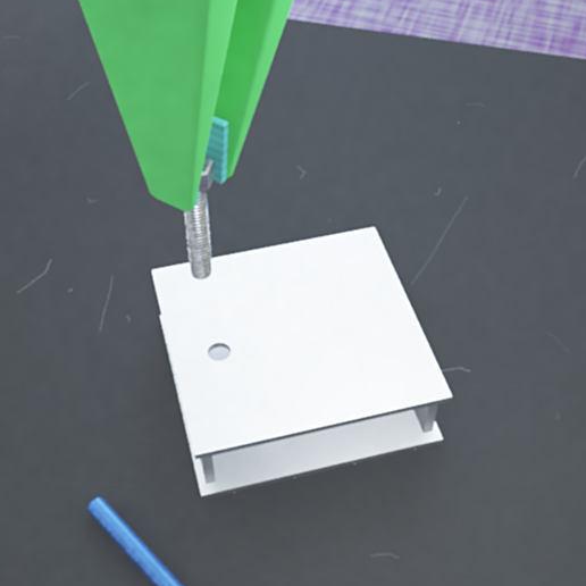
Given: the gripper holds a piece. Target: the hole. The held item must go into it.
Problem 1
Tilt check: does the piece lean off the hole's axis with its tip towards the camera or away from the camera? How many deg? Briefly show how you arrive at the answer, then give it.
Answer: If it were straight, the piece would be seen about 44° from end-on
It's seen about 45° from end-on
Its tail end leans 45 - 44 = 1° away from the camera, so its tip points towards the camera
Answer: Towards, 1°

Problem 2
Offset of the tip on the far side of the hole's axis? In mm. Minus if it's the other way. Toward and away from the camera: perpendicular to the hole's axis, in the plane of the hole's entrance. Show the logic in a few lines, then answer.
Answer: Tip at [201, 272], hole at [219, 351]
Gap along the axis ≈ 33.3 mm
Pushed straight in, it lands at [210, 349]
Its miss has a component of 3.7 px away from the camera
Scale that way ≈ 2.61 px/mm
Offset = 3.7 / 2.61 = 1.4 mm
Answer: 1.4

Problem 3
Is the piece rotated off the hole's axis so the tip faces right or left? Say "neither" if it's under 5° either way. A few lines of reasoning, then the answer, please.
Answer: Tip at [201, 272]
20 mm back along its center line: [196, 217]
If it were straight, that would be at [194, 218]
The difference has a component of 1.8 px right
At about 3.95 px/mm, that's 1.8 / 3.95 = 0.5 mm
Its tail end leans asin(0.5 / 20) = 1° that way, so its tip points left
Answer: neither
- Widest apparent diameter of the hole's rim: 24 px
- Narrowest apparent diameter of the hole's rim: 19 px
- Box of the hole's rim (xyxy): [207, 342, 231, 361]
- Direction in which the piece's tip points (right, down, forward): [-0.02, 0.66, 0.75]
